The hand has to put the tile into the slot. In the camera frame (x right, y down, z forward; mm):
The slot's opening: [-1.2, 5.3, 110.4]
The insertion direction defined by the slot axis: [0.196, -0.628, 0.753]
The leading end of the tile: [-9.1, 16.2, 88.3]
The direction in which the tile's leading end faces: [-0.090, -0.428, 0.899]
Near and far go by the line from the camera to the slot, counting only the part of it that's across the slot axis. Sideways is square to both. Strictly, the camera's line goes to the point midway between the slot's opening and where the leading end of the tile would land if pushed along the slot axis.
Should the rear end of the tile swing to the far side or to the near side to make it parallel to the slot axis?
far side
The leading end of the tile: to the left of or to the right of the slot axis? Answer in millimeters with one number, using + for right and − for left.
-4.5
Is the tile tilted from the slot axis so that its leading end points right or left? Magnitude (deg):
12 deg left
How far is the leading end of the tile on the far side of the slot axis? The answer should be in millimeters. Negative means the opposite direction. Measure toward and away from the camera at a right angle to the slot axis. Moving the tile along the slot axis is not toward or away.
-4.8
